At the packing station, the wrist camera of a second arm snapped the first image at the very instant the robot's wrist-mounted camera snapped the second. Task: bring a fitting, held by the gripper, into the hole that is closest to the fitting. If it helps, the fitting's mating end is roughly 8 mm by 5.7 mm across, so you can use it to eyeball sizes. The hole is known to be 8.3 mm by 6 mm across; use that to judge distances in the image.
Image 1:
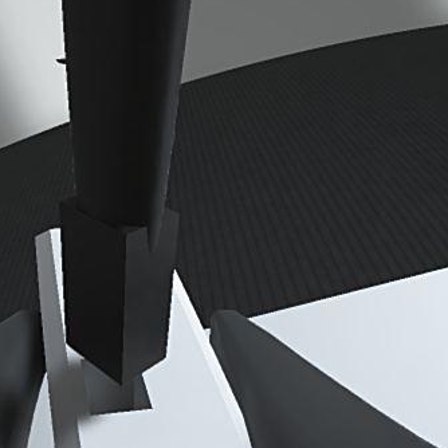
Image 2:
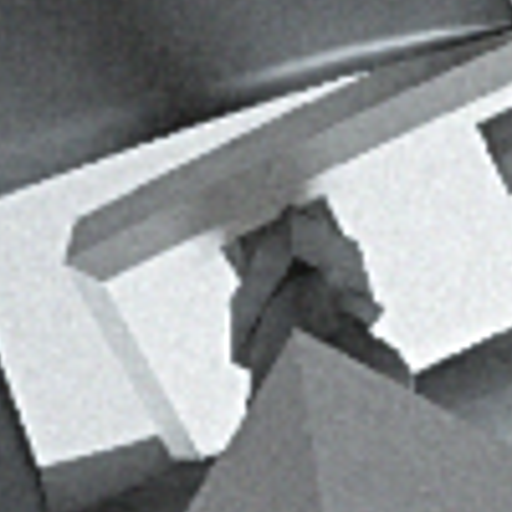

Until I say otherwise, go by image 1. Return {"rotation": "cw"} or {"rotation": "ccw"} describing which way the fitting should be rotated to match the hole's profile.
{"rotation": "cw"}
